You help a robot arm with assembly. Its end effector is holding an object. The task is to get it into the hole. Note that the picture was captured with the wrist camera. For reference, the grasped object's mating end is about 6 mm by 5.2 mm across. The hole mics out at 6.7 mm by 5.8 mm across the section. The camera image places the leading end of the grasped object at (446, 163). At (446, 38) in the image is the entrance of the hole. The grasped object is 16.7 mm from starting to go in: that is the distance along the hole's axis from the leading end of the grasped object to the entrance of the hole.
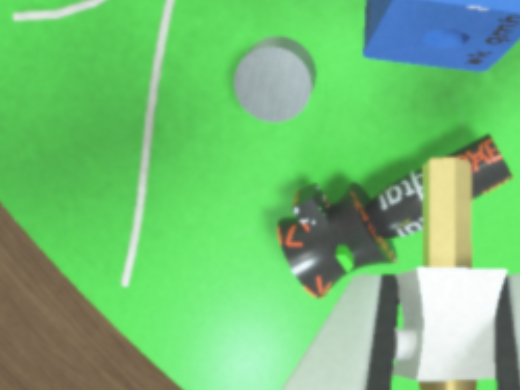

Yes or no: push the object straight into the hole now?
Yes. It's lined up and straight, so slide it straight in.
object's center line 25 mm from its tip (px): (446, 368)
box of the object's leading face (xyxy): [423, 157, 469, 168]
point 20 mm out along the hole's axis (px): (446, 189)
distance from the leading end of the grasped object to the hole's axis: 0.0 mm
